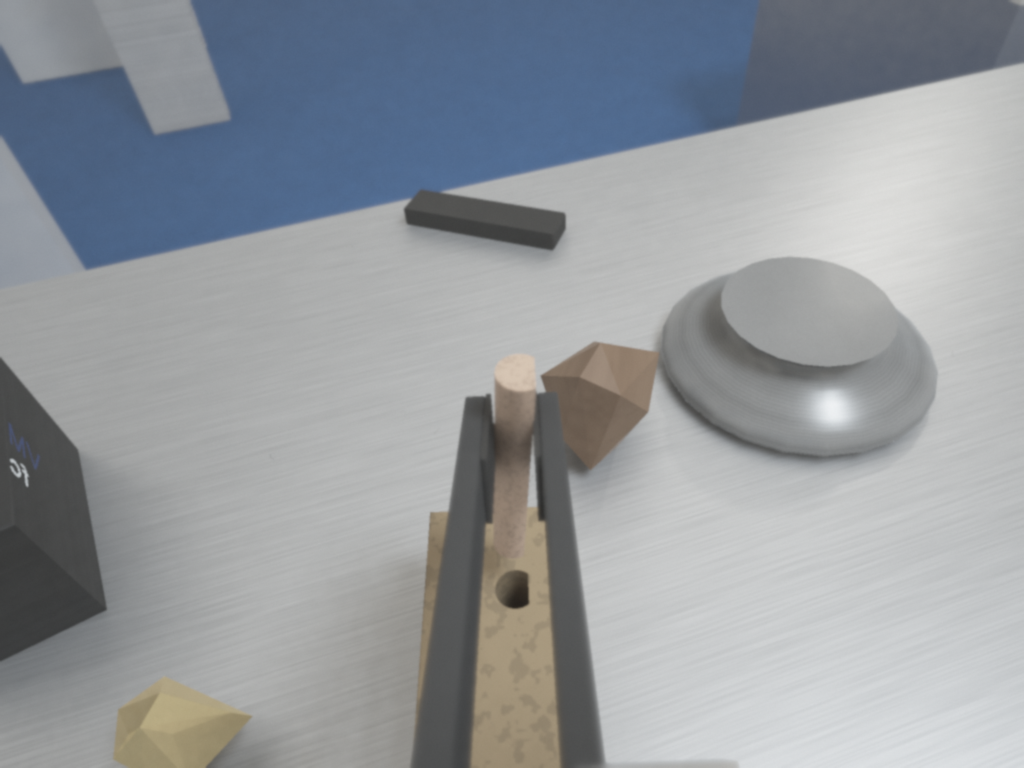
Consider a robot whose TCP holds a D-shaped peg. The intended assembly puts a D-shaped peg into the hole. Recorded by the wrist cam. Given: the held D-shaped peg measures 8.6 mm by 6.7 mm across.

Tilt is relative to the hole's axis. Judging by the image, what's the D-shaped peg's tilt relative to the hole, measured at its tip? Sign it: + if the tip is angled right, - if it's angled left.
-5°
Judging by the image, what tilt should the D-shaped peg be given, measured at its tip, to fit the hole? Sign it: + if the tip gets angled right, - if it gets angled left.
5°
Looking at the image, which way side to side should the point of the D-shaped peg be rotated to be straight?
Right
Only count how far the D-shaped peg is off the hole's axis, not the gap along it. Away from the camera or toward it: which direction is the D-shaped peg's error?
Away from the camera.
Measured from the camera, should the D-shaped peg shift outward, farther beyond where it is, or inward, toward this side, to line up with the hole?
Inward
